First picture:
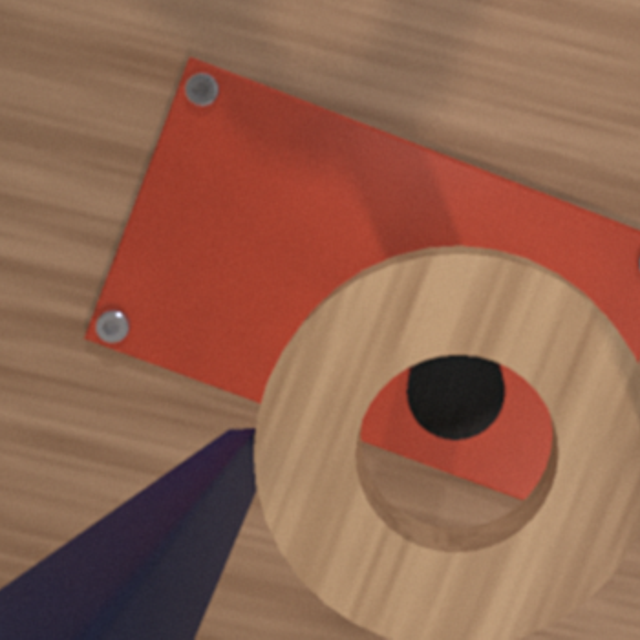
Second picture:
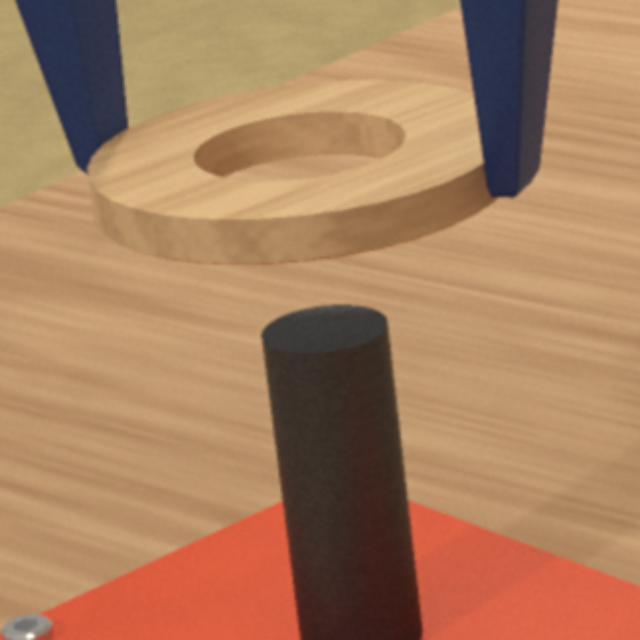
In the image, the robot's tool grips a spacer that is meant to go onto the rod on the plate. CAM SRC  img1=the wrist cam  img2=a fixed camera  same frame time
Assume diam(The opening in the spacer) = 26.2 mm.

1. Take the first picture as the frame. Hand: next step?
It's lined up and straight, so slide it straight on.
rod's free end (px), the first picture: (456, 391)
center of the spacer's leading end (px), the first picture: (456, 435)
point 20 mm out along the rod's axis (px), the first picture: (458, 445)
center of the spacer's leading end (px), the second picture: (304, 189)
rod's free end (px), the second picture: (324, 328)
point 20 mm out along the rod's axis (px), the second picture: (306, 178)
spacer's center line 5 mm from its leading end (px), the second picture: (300, 151)
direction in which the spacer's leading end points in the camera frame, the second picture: [0.09, 0.94, 0.32]
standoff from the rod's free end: 19 mm
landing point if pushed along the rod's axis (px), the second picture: (322, 331)
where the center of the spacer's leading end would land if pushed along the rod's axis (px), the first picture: (454, 385)
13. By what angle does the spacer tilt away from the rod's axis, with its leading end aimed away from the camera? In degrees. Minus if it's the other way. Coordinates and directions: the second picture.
0
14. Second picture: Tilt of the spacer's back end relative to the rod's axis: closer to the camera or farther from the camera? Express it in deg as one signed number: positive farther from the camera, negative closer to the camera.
0
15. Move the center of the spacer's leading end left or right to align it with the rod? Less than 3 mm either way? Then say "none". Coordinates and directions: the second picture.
none
